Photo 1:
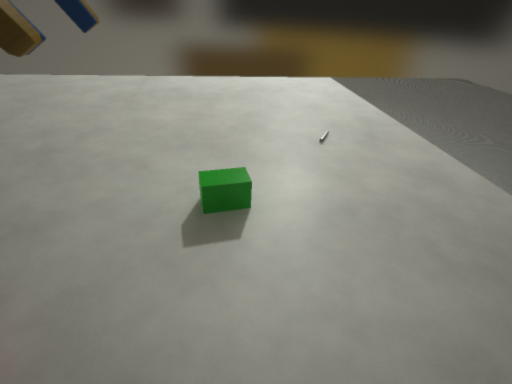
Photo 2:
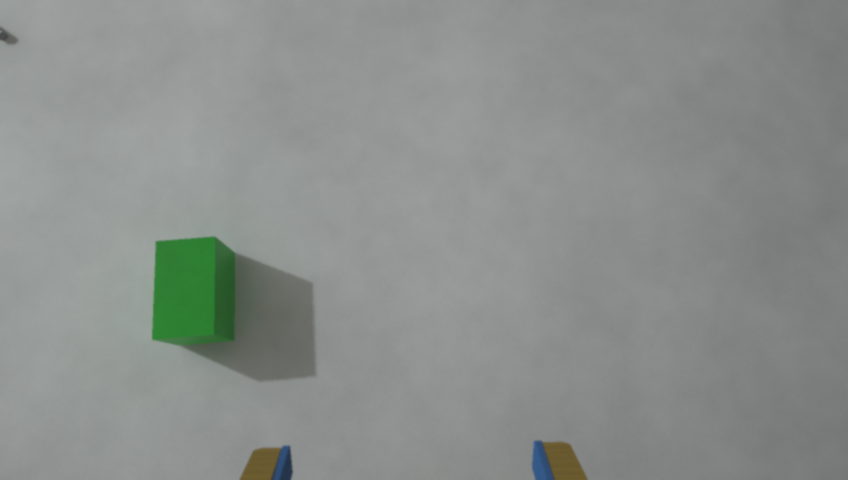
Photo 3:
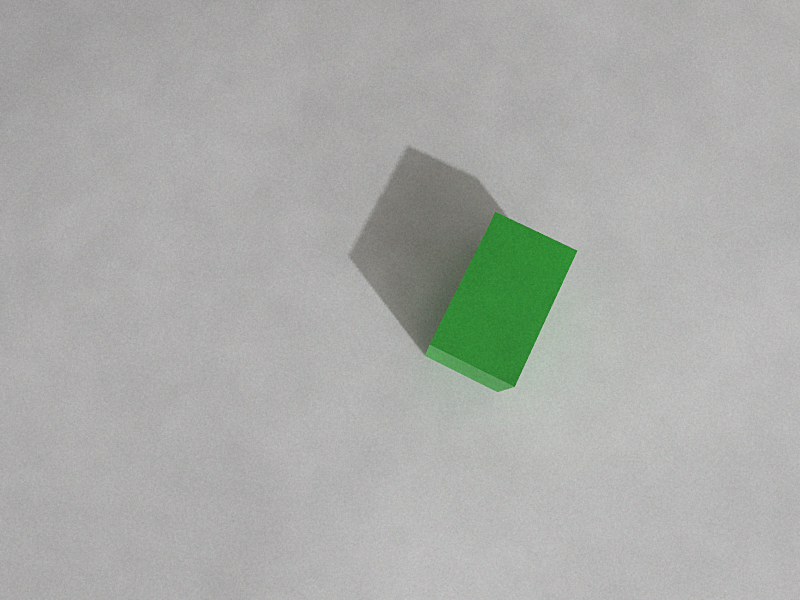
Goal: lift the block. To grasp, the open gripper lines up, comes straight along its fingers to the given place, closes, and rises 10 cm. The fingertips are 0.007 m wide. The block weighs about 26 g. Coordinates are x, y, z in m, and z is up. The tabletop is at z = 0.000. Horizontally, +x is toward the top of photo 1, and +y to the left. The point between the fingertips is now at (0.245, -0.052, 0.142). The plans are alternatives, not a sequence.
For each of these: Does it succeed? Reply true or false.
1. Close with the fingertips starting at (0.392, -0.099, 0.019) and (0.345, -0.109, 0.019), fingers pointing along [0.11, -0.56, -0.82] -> false
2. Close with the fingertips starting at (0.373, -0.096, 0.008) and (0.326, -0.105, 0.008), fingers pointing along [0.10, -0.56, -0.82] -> true
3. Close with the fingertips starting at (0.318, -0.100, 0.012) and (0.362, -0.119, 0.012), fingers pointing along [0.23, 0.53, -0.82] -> false
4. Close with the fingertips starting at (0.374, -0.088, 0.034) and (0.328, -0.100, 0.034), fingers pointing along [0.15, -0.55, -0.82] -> false
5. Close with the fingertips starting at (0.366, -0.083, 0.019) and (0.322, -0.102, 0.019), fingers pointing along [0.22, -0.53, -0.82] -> true
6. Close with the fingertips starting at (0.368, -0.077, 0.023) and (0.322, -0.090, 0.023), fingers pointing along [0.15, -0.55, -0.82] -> true
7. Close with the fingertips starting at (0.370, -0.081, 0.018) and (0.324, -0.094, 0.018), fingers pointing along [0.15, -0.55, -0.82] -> true
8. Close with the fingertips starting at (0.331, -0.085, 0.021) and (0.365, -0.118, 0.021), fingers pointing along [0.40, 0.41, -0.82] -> false
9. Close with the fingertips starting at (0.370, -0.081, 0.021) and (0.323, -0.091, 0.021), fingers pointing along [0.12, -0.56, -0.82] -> true
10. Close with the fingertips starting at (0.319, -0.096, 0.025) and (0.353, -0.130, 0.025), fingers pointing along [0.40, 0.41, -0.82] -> false
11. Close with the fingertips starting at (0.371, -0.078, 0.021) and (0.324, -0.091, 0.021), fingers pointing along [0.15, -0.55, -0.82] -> true
